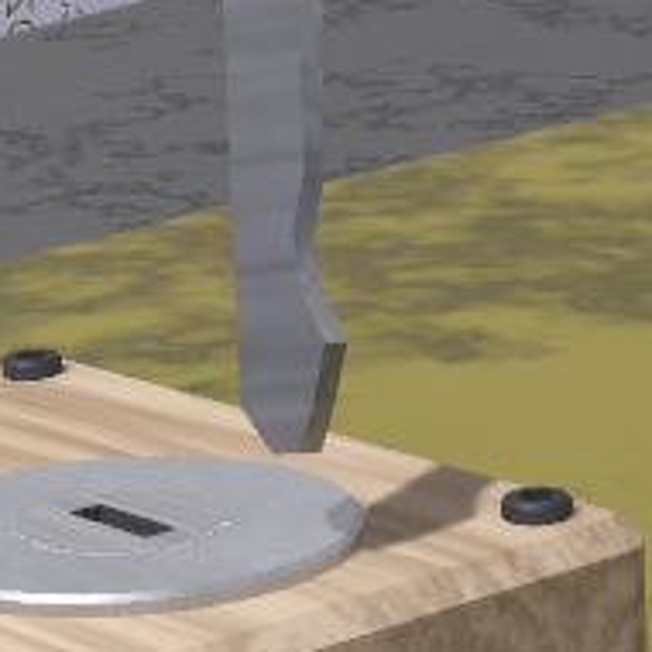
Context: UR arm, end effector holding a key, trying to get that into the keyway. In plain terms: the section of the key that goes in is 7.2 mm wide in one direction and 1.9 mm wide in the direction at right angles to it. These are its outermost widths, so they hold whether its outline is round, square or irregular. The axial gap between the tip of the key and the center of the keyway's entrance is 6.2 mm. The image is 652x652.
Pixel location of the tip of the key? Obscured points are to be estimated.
(297, 453)

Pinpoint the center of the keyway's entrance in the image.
(122, 521)

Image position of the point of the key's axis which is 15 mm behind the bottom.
(286, 198)

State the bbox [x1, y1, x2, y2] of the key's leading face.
[272, 452, 321, 454]

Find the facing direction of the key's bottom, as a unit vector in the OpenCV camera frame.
[0.04, 1.00, -0.01]

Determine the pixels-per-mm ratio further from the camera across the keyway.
4.7

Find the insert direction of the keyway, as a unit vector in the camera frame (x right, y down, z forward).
[0.06, 0.95, 0.30]

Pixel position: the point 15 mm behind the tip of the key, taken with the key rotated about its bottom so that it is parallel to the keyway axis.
(284, 203)

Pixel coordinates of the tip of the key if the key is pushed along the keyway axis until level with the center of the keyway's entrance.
(302, 554)

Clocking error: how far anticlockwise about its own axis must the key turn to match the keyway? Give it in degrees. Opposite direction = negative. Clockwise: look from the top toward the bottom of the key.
-8

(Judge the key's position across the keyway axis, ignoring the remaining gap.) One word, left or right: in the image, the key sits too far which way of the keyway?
right

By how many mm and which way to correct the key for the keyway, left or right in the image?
10.7 mm left

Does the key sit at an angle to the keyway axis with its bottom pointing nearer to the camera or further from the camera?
Nearer

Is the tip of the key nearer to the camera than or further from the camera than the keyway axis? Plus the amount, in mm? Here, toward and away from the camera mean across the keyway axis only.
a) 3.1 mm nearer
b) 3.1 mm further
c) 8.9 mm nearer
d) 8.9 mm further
c

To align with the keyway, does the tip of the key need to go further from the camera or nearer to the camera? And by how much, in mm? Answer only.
8.9 mm further
